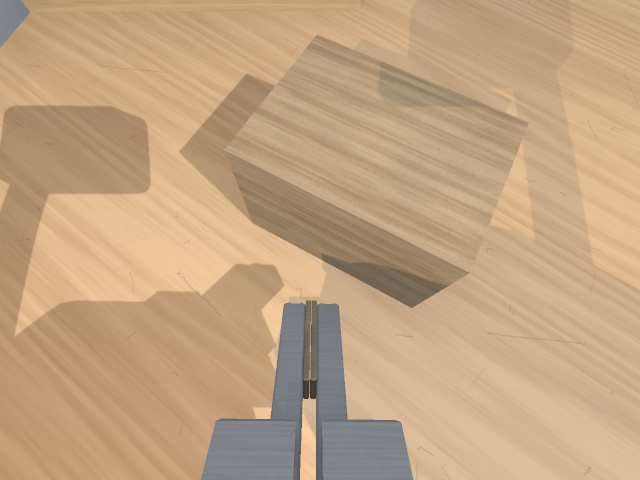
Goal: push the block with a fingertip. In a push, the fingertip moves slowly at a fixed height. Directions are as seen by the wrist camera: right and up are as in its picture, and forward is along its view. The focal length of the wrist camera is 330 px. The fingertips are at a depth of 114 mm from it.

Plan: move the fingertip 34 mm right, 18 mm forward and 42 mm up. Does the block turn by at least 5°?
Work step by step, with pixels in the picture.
The push goes from [311, 309] to [397, 193].
In the picture, it goes mostly up.
The center of mass is at [367, 181]. Projected to the push's height, it's at [369, 175].
The push's line passes right of the center of mass.
Pushing up, right of the center of mass, turns it counterclockwise.
Answer: Yes

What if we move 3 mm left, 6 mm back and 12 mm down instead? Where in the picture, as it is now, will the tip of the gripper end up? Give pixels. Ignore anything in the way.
[301, 351]

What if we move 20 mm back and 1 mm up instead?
[309, 321]

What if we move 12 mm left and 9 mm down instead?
[274, 335]
